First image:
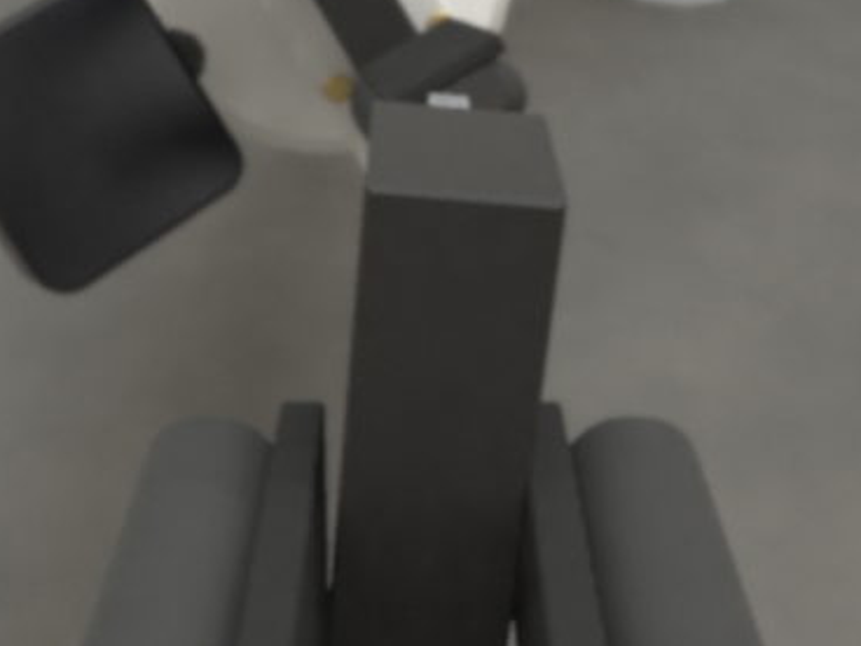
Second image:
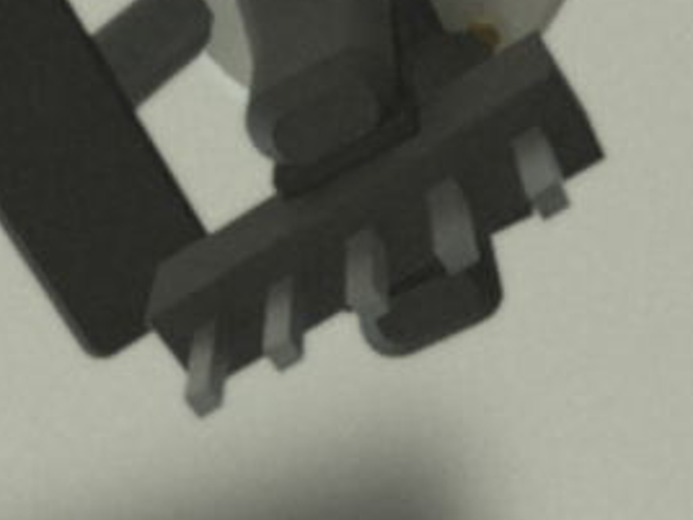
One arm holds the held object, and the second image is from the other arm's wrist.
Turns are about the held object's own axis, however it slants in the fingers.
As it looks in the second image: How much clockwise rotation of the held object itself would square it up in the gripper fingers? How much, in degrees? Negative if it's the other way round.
5
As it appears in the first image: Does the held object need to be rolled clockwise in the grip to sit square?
No
